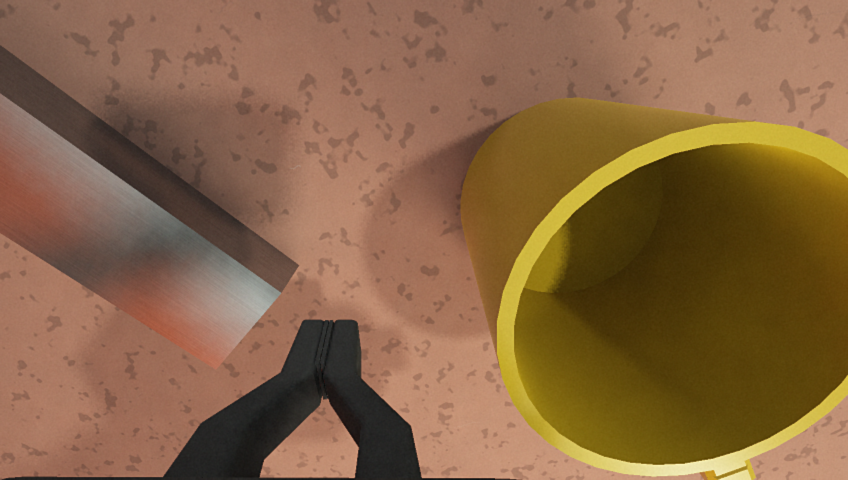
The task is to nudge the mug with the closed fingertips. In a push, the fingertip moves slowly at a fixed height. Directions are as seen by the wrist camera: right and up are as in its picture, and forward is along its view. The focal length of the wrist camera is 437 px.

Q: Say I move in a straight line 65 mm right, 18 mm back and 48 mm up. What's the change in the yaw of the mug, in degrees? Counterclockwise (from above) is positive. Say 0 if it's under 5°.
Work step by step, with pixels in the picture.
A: The push goes from (332, 338) to (561, 176).
In the picture, it goes mostly right.
The center of mass is at (605, 254). Projected to the push's height, it's at (621, 269).
The push's line passes above the center of mass.
Pushing right, above the center of mass, turns it clockwise.
Answer: -37
